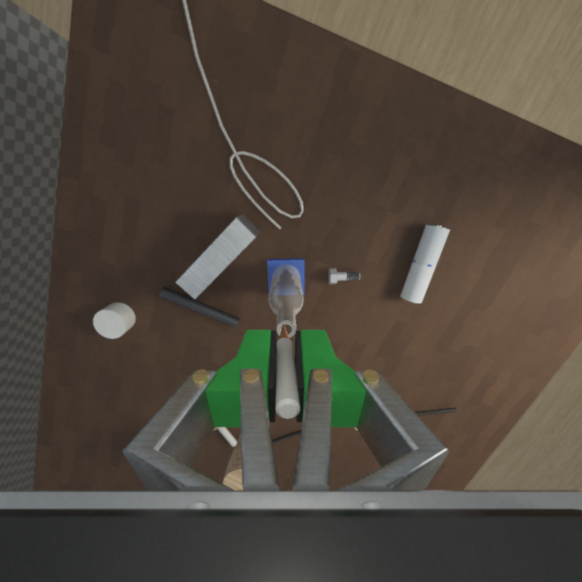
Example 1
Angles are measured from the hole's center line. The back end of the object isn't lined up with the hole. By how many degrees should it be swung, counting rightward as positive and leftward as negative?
-2°
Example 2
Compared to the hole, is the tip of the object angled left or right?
Left.
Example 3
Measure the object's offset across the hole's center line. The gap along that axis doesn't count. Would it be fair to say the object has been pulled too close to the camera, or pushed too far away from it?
pulled
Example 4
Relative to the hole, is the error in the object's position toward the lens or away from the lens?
Toward the lens
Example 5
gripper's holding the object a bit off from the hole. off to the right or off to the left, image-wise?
to the left
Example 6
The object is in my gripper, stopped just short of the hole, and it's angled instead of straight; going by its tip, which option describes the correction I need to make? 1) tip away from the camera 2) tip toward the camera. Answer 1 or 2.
2
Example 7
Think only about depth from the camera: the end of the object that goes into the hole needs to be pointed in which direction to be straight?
Toward the camera
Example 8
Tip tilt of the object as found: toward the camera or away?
As found, the tip is tilted 2° away from the camera.
